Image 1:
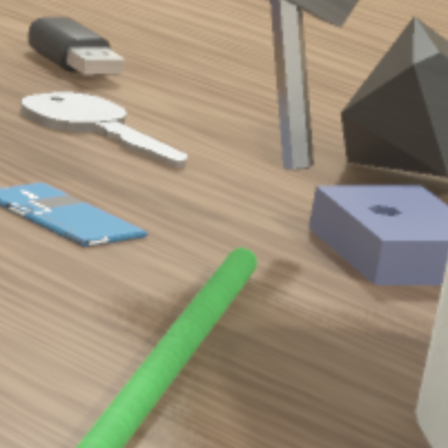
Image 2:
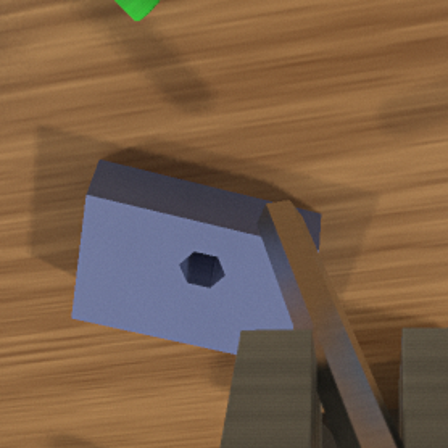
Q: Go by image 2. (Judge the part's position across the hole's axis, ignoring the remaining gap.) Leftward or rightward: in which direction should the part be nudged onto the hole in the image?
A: Leftward
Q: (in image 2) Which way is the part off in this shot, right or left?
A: It's off to the right.
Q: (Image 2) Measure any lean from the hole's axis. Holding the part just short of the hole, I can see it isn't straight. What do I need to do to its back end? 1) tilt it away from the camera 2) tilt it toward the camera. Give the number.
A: 1
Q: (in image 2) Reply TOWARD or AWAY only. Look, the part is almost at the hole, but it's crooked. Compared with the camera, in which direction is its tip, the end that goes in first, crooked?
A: AWAY
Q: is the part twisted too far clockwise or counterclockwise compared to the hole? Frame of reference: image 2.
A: counterclockwise
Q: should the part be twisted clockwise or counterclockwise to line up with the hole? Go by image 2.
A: clockwise
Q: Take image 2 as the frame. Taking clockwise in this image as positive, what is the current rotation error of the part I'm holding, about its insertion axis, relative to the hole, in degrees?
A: -18°
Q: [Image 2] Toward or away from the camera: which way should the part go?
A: Away from the camera
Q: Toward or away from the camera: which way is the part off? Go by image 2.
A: Toward the camera
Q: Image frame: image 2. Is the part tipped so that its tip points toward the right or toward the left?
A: Its tip points toward the left.
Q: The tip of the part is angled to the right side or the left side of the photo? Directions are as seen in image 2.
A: It is angled to the left side.
